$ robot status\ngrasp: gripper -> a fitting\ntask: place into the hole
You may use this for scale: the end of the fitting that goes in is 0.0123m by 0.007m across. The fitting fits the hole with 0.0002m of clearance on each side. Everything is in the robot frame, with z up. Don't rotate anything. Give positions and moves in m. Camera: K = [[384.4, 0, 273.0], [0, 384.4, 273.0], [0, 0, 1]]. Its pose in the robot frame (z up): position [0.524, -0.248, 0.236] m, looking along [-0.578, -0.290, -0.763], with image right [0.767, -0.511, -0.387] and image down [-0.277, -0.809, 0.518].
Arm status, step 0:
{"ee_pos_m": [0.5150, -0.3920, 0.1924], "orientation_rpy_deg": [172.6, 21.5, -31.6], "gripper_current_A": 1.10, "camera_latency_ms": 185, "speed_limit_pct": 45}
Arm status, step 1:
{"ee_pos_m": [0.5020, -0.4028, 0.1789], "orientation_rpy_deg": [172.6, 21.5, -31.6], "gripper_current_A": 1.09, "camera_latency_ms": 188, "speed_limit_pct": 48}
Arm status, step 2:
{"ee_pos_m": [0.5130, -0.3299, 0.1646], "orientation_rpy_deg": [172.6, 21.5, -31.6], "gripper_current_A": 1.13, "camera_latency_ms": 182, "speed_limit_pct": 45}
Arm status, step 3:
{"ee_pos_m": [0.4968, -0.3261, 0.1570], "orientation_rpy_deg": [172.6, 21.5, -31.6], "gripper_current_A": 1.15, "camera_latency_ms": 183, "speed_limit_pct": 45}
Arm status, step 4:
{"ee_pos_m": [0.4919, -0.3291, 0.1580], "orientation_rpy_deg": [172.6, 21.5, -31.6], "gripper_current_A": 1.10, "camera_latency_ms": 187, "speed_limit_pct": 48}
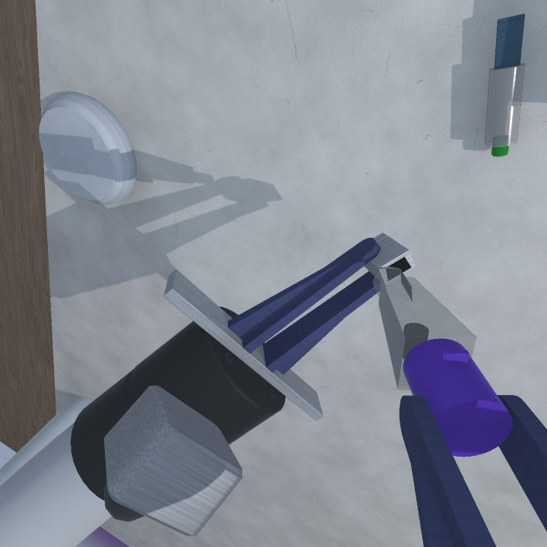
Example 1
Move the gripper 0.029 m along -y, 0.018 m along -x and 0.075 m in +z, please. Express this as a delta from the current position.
[-0.0180, -0.0290, 0.0750]
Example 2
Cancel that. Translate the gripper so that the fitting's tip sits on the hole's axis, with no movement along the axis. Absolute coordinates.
[0.4972, -0.3362, 0.1524]
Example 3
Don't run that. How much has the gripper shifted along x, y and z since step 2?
[-0.0211, 0.0008, -0.0066]
